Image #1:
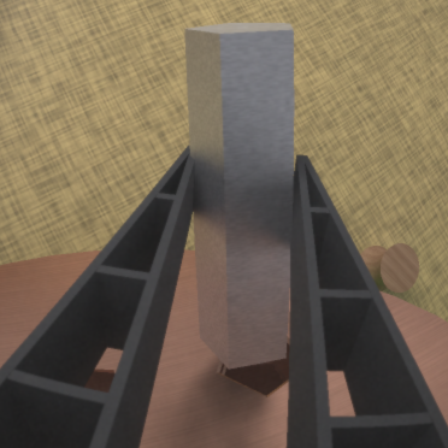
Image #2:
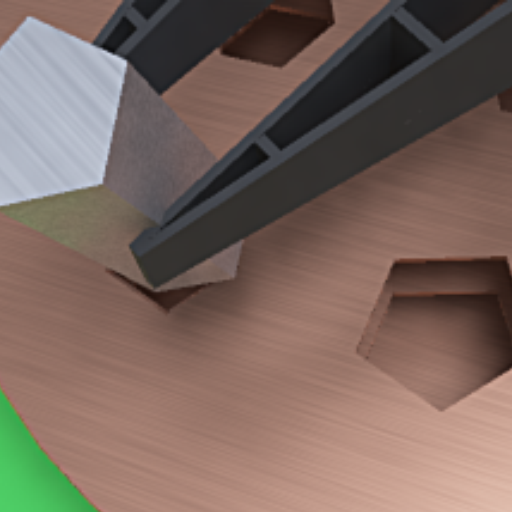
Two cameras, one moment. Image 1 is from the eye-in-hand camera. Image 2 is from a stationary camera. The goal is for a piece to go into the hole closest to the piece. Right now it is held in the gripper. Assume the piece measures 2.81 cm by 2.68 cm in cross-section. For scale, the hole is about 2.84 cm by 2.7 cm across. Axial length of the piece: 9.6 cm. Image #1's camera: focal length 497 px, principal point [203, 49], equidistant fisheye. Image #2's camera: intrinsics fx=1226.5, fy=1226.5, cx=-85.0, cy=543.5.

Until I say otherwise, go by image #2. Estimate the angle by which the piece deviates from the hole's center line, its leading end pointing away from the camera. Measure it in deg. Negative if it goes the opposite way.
9

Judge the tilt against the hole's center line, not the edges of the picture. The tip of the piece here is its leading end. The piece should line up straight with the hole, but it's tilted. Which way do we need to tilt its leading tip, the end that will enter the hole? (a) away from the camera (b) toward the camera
b

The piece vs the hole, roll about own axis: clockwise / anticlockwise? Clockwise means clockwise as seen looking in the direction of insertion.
clockwise

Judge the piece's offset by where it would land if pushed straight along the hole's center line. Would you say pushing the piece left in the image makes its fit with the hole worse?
No

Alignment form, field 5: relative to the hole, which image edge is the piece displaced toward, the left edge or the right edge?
Right edge

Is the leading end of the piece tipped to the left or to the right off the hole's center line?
right

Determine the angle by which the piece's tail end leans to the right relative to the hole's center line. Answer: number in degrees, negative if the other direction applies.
-9

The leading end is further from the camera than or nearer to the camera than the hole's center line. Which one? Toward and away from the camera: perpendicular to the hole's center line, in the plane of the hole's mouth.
nearer
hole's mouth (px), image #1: [260, 358]
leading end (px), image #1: [247, 339]
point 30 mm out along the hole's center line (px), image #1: [272, 303]
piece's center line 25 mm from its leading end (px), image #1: [247, 276]
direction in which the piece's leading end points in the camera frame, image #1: [0.04, 0.99, 0.13]
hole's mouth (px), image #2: [171, 248]
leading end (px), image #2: [189, 230]
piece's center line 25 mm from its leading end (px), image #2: [160, 208]
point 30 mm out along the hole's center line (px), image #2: [149, 193]
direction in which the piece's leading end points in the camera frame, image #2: [0.43, -0.05, 0.90]
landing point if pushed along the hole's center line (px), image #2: [198, 255]
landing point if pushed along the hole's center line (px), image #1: [242, 364]
